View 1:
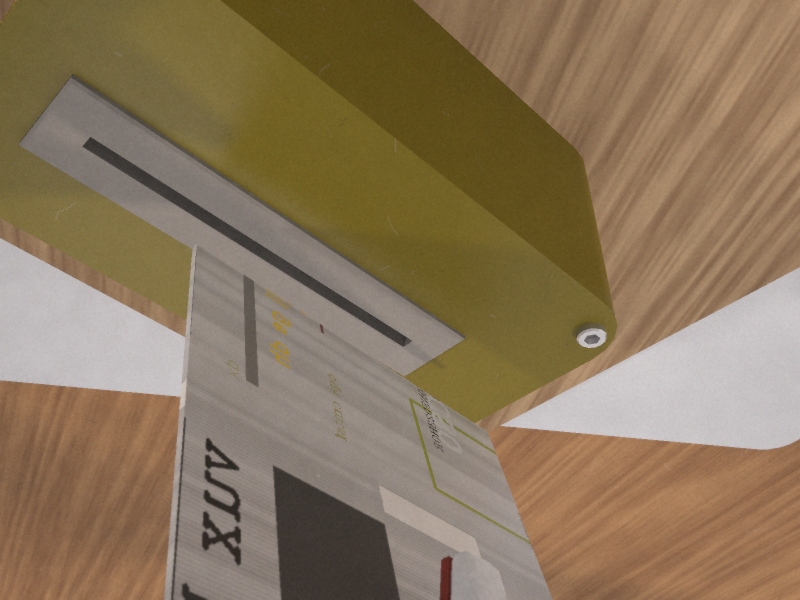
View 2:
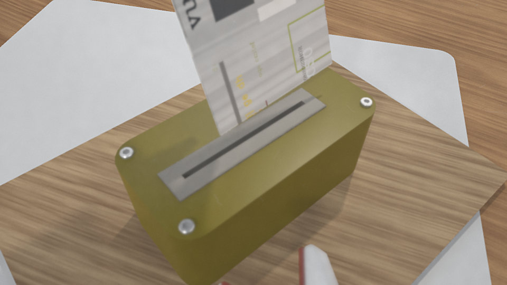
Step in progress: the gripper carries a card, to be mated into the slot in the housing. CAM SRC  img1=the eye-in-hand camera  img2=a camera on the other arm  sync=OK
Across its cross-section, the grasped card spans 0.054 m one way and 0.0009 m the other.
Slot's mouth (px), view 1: [265, 254]
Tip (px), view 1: [354, 349]
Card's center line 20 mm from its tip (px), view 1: [375, 442]
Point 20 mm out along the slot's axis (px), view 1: [245, 368]
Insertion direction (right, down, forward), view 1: [0.02, -0.74, 0.68]
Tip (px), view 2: [280, 96]
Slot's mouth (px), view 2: [248, 136]
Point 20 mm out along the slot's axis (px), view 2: [248, 94]
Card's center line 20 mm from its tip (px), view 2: [268, 45]
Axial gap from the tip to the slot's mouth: 9 mm
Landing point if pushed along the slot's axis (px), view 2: [278, 113]
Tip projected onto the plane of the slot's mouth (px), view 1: [358, 304]

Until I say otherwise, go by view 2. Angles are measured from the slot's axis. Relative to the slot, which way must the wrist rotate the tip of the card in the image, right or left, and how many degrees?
Left, 14.8 degrees

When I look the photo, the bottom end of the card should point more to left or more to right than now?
left

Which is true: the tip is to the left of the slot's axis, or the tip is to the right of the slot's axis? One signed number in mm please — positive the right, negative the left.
11

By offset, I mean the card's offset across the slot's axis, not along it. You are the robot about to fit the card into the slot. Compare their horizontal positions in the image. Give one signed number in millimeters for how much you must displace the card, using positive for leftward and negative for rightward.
+11 mm

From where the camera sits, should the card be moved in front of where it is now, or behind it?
in front

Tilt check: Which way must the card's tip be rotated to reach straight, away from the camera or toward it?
The tip must be rotated 11.8° away from the camera.

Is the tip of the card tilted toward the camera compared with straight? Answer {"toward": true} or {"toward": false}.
{"toward": true}
